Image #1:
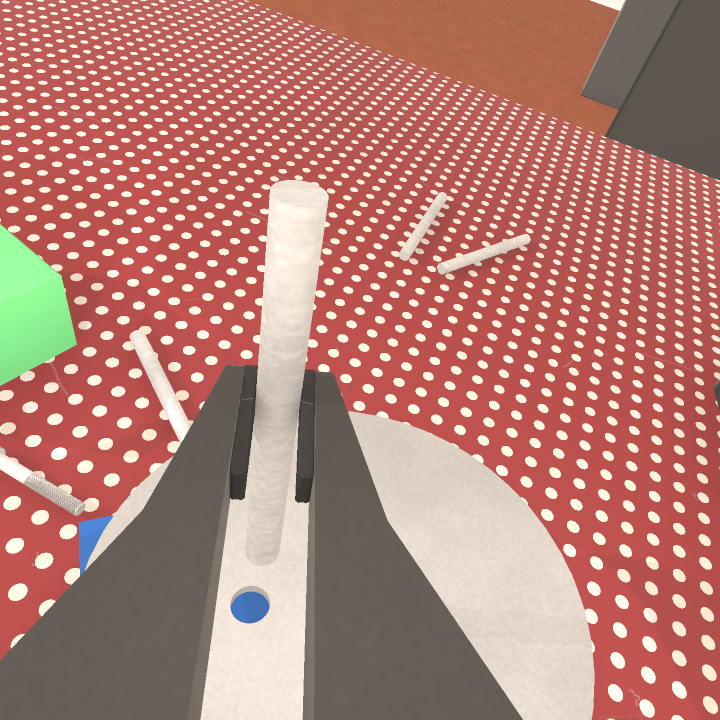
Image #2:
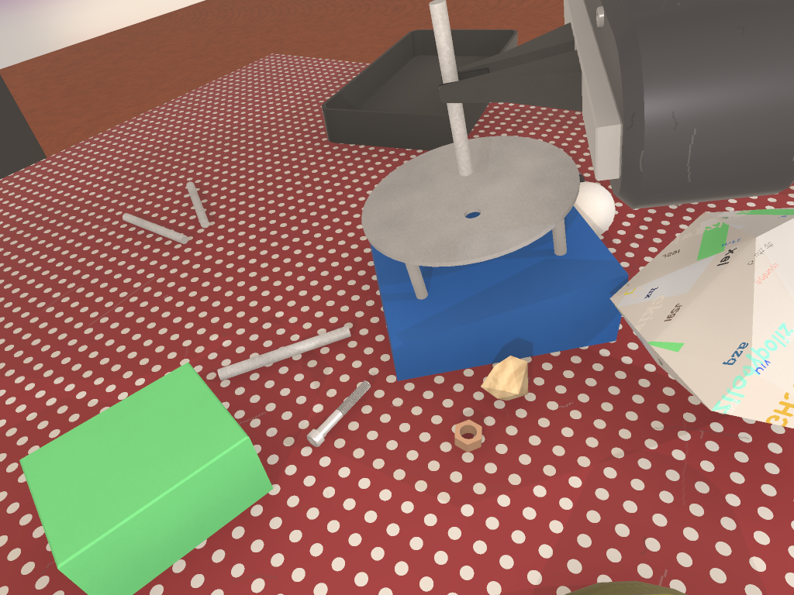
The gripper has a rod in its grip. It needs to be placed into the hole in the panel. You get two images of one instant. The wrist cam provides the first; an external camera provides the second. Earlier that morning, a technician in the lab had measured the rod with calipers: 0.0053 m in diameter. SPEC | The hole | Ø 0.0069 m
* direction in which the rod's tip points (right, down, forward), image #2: [0.23, 0.73, 0.64]

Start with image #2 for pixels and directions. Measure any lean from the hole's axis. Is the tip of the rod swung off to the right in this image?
No.
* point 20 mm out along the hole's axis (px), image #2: (463, 169)
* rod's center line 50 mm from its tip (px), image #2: (442, 34)
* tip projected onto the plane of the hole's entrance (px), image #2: (474, 210)
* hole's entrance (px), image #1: (250, 604)
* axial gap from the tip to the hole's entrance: 18 mm

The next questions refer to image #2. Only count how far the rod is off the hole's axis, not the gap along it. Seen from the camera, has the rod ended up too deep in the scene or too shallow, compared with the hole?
Too deep

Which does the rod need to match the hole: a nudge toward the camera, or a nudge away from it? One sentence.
It needs a nudge toward the camera.
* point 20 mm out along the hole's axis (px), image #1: (253, 537)
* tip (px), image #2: (466, 172)
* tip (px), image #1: (262, 550)

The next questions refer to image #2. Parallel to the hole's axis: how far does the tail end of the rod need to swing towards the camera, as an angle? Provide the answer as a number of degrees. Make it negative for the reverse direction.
+1
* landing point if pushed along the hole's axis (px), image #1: (258, 607)
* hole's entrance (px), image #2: (472, 213)
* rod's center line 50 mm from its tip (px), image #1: (290, 284)
